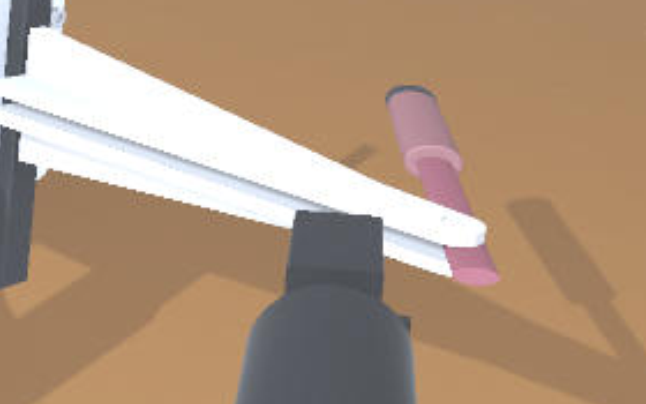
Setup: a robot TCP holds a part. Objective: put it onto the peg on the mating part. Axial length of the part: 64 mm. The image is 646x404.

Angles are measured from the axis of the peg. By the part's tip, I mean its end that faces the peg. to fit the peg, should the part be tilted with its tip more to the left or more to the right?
left
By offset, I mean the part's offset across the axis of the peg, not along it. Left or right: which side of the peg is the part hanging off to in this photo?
left
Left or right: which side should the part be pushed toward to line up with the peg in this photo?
right
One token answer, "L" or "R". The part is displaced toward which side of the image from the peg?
L
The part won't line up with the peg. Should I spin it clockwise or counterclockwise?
Spin it 3° clockwise.
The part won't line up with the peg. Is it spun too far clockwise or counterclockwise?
It's spun 3° too far counterclockwise.
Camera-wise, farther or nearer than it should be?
Nearer
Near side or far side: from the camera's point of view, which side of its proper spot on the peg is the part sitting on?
Near side
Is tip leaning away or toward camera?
toward
